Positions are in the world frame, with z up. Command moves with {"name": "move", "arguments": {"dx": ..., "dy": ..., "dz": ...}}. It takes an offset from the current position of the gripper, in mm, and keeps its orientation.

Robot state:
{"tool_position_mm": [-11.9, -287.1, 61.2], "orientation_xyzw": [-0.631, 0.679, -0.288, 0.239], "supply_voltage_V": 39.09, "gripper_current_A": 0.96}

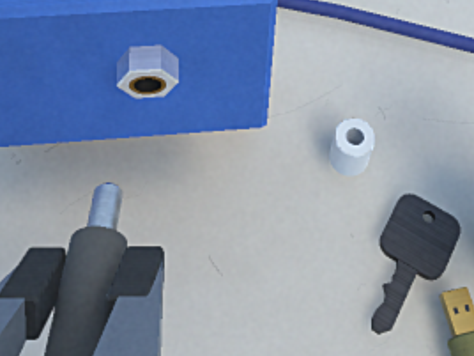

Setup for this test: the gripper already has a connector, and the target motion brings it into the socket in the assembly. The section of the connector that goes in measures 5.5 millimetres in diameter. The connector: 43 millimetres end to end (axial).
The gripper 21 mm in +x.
{"name": "move", "arguments": {"dx": 21.0, "dy": 0.0, "dz": 0.0}}

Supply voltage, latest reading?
39.09 V
